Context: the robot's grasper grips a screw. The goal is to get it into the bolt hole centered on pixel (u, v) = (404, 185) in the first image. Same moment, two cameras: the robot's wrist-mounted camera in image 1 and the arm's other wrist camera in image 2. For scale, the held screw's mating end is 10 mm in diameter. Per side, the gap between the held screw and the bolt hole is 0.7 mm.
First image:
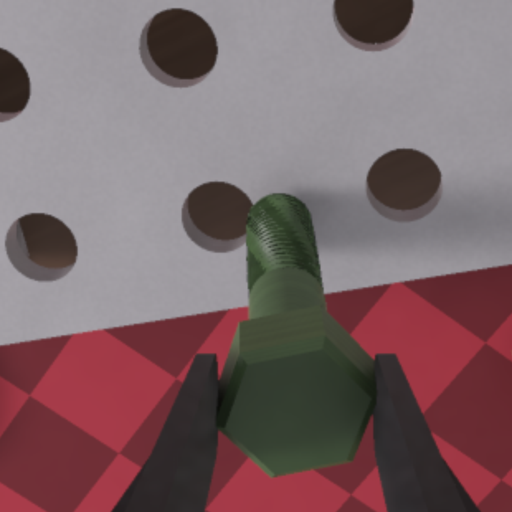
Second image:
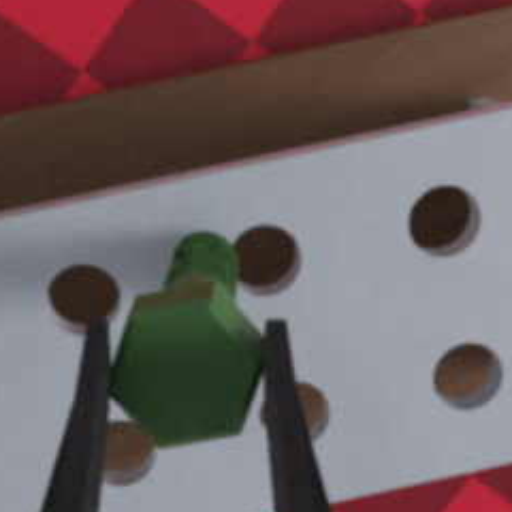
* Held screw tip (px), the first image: [279, 222]
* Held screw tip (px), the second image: [205, 261]
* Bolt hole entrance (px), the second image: [83, 300]
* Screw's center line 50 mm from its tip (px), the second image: [187, 360]
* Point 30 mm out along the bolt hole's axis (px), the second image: [81, 365]
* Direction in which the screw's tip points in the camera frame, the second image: [0.05, -0.23, 0.97]
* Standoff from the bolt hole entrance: 1.0 mm
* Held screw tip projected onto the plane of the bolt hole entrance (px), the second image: [204, 260]
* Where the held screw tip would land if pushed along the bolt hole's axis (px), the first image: [279, 220]
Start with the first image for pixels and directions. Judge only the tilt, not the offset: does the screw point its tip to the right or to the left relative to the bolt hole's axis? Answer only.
Left
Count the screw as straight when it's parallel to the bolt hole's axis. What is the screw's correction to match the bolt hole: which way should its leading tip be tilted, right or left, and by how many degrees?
Right, 7 degrees
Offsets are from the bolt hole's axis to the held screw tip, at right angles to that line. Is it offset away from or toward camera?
Away
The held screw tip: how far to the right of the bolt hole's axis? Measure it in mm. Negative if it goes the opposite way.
-17.6
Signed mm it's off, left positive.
17.6 mm
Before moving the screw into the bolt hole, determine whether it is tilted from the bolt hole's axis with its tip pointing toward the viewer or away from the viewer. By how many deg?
Toward, 1°
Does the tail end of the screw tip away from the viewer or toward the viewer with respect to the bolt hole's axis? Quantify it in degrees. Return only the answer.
Away, 1°
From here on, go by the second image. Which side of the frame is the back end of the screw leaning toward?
Left
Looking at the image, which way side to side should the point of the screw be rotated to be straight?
Left
